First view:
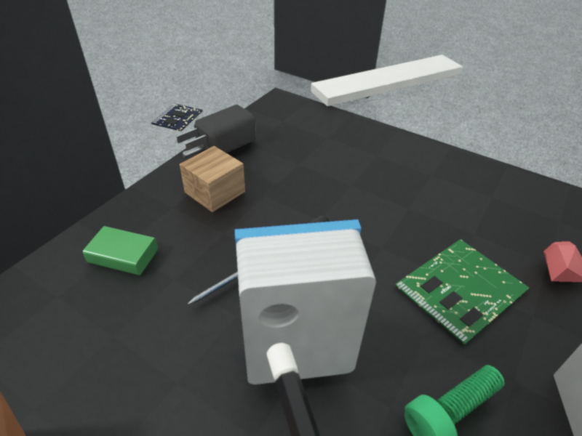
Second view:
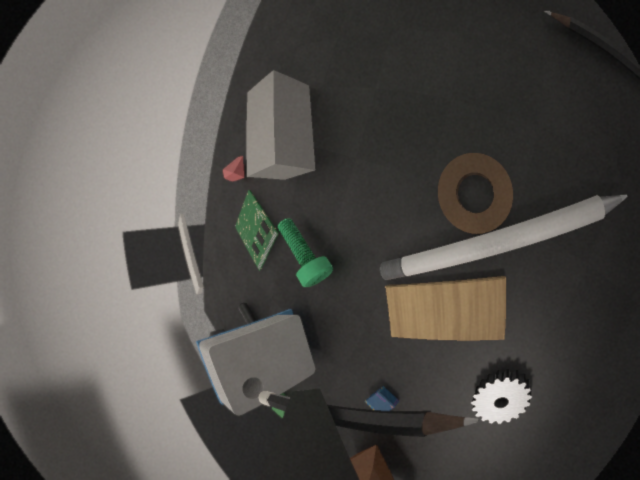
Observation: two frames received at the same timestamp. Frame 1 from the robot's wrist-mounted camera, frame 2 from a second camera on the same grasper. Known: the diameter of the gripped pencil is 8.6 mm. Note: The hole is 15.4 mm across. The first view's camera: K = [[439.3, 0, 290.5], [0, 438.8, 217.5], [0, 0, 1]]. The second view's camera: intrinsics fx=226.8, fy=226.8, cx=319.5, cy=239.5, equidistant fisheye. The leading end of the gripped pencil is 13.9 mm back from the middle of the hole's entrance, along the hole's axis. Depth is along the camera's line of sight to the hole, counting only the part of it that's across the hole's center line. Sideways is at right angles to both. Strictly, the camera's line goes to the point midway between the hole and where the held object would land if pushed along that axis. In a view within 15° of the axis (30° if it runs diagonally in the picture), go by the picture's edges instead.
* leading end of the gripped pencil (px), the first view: (277, 348)
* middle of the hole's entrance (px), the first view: (278, 315)
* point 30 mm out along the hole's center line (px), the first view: (289, 391)
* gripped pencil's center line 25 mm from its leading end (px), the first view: (299, 416)
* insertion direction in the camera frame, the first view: [-0.14, -0.68, 0.72]
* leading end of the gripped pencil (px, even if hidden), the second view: (264, 397)
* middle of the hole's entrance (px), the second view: (253, 388)
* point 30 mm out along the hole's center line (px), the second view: (279, 402)
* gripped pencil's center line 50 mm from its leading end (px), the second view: (317, 411)
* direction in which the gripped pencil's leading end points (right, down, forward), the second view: [-0.64, 0.41, 0.65]
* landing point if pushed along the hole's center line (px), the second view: (253, 391)
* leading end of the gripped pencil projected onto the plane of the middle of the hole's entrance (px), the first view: (273, 315)
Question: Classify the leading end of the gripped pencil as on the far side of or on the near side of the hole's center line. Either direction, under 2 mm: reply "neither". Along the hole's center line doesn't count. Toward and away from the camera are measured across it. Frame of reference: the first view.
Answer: neither
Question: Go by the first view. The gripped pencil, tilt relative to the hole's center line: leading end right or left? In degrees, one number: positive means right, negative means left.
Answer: -9
